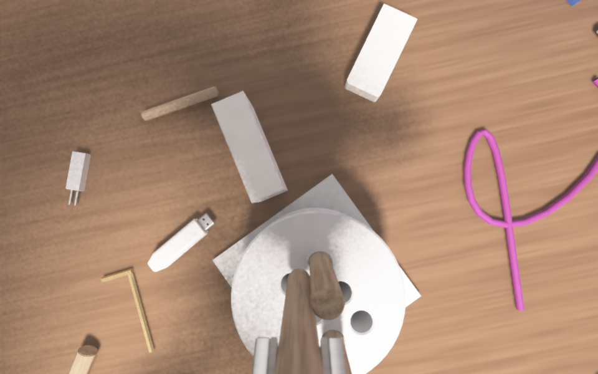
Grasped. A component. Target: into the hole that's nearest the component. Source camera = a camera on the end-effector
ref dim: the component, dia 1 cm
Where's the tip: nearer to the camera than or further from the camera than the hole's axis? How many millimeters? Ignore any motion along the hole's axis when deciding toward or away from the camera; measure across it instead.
4.6 mm nearer
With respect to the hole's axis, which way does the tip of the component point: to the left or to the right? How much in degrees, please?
1 deg left
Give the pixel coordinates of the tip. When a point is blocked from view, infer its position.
x=299, y=279
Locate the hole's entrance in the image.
x=291, y=284
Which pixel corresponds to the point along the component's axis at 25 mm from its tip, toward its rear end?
x=299, y=299
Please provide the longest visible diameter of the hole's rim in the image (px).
23
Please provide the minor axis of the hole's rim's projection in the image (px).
22
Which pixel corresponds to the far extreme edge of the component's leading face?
x=297, y=289
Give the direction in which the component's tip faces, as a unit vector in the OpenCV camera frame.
[0.00, 0.03, 1.00]
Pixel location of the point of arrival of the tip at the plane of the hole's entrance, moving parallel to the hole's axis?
x=299, y=275
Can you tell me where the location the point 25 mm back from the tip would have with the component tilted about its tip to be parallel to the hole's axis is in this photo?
x=297, y=299
